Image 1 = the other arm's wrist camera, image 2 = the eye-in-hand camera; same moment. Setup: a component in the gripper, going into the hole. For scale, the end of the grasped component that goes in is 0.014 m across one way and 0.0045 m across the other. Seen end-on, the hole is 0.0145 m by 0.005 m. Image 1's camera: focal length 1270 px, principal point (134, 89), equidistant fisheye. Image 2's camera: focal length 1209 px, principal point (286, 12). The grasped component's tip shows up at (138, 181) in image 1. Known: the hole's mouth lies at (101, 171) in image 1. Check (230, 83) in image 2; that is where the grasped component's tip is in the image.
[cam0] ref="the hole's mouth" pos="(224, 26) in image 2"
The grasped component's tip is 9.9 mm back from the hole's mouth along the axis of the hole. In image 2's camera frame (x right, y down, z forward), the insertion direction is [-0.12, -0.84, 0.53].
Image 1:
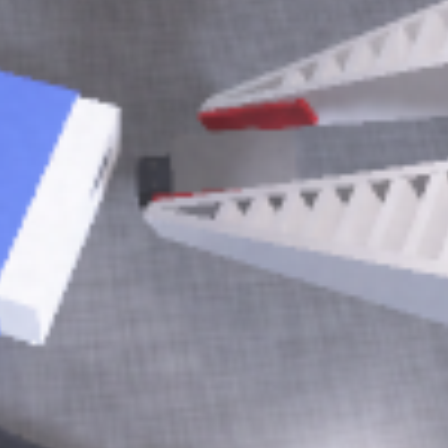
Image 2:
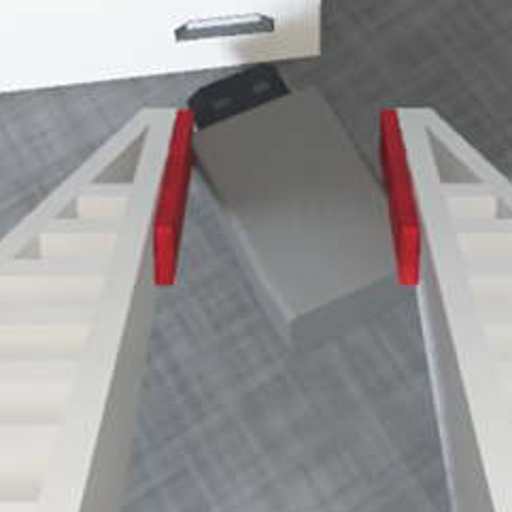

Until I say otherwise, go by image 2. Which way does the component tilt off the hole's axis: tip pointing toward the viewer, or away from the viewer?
Away

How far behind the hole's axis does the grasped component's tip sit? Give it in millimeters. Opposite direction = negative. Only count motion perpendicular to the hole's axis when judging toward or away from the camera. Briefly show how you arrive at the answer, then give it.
Image 2: tip at (230, 83), hole at (224, 26)
Image 1: tip at (138, 181), hole at (101, 171)
Let g be the gap along the axis, d the offset away from image 2's camera, and s the offset to the right in image 2
s ≈ 0.0 mm
In image 2 it looks 8.4 mm out along the axis: 0.85 g + 0.52 d = 8.4
In image 1 it looks 0.0 mm across the axis (down is positive): 0.53 d - 0.85 s = 0.0
Solving: g = 9.9 mm, d = 0.0 mm
=> 0.0

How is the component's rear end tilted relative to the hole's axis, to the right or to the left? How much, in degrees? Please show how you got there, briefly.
Tip at (230, 83)
30 mm back along its center line: (321, 244)
If it were straight, that would be at (252, 279)
The difference has a component of 72.2 px to the right
At about 7.56 px/mm, that's 72.2 / 7.56 = 9.6 mm
Its rear end leans asin(9.6 / 30) = 19° that way, so its tip points to the left
=> 19° right
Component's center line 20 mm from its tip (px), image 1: (216, 174)
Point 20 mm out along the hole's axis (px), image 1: (176, 192)
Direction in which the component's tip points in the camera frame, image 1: [-0.99, 0.10, 0.10]
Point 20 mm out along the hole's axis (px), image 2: (237, 145)
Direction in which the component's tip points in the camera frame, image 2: [-0.43, -0.67, 0.61]
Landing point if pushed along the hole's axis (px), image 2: (224, 26)
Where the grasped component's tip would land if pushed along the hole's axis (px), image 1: (101, 171)

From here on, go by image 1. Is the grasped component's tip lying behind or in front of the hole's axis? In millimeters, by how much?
0.0 mm
